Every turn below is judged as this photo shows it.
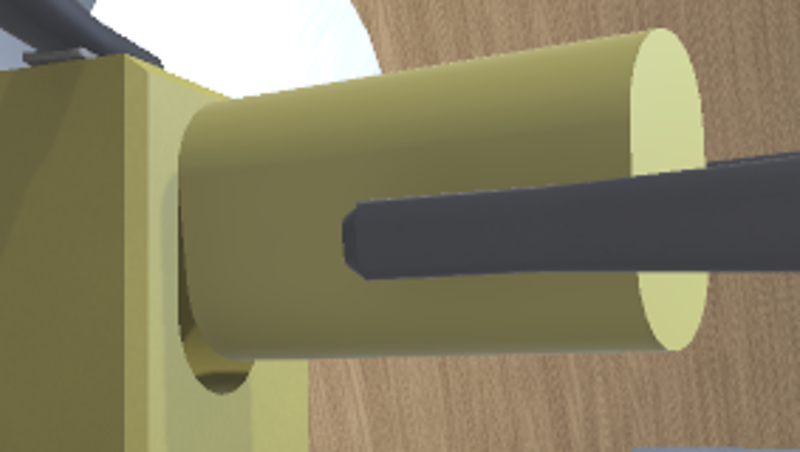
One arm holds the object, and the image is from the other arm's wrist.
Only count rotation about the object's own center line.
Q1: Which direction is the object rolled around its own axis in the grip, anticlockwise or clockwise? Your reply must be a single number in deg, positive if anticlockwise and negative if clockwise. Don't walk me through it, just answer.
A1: -3.0
